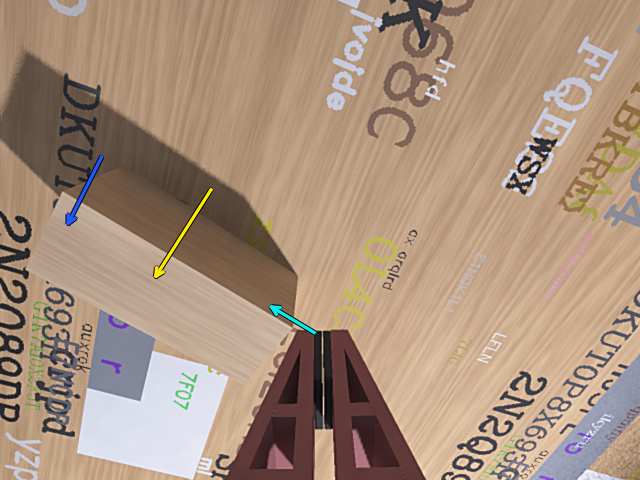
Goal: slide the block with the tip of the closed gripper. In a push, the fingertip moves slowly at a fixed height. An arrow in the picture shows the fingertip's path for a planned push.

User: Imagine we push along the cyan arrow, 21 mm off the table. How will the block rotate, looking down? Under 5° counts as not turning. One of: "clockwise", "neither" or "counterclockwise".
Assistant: neither
